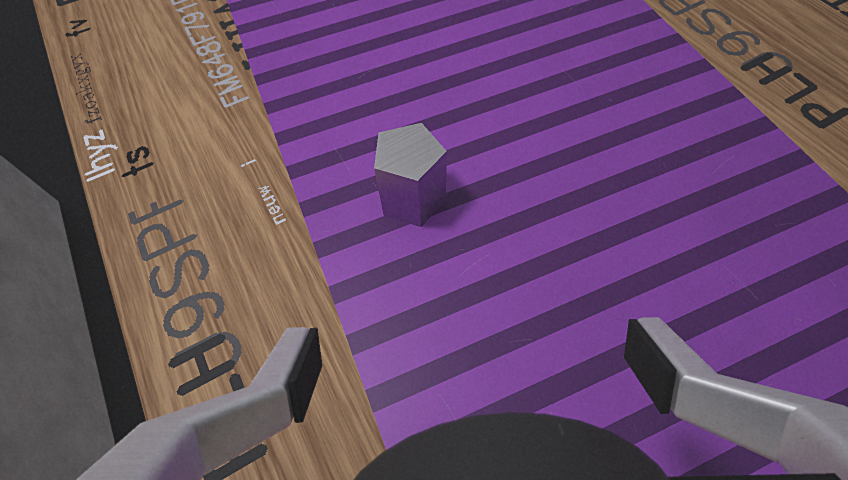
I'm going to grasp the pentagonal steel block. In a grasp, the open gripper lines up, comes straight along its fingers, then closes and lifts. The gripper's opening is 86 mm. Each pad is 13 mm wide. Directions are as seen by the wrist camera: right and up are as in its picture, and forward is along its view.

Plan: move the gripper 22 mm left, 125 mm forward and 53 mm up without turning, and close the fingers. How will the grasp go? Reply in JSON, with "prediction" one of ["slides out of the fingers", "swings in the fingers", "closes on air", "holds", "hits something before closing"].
{"prediction": "holds"}

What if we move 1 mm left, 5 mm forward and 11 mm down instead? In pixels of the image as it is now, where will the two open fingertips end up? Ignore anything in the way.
(319, 381) and (614, 374)

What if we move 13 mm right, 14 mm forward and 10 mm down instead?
(372, 367) and (648, 360)

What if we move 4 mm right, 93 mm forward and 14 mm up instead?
(369, 274) and (551, 269)

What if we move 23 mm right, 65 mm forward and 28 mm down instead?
(407, 379) and (614, 374)

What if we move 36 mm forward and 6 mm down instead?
(341, 341) and (583, 334)

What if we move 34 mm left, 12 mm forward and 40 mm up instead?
(219, 206) and (498, 197)

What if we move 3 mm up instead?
(320, 334) and (625, 326)
